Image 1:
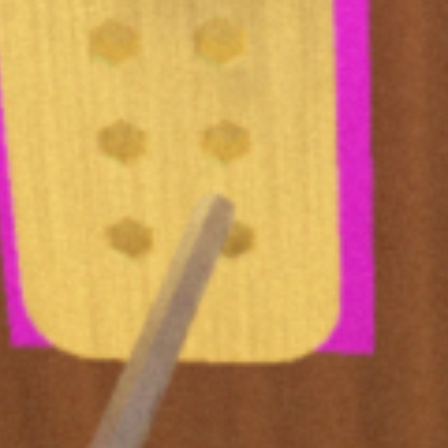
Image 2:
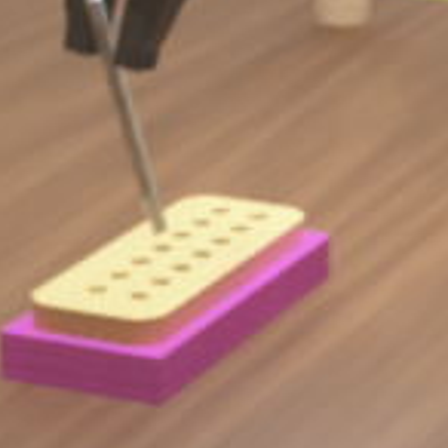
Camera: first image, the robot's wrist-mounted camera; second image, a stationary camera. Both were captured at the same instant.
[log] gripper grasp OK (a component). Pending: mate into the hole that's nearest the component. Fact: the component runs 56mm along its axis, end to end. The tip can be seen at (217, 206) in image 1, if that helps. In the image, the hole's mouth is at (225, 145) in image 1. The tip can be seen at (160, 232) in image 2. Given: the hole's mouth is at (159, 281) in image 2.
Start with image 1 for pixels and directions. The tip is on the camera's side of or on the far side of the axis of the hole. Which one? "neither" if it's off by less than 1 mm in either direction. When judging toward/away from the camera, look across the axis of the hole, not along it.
neither
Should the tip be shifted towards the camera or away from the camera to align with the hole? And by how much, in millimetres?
0.0 mm
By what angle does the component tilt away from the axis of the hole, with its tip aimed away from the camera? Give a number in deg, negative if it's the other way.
-12
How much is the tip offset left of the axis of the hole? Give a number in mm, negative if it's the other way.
0.0
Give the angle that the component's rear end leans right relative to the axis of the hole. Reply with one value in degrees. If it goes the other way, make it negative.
-11
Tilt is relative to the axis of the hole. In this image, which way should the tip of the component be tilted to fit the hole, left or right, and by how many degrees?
Left, 11 degrees
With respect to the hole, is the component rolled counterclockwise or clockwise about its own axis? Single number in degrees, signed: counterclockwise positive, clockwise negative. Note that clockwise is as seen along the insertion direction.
-4
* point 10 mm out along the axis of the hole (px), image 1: (218, 199)
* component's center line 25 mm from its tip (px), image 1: (129, 414)
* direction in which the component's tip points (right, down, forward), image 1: [0.34, -0.52, 0.79]
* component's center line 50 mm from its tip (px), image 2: (99, 21)
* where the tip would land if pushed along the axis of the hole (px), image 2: (159, 281)
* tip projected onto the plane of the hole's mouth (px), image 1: (225, 144)
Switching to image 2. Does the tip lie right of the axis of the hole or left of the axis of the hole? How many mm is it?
0.0 mm
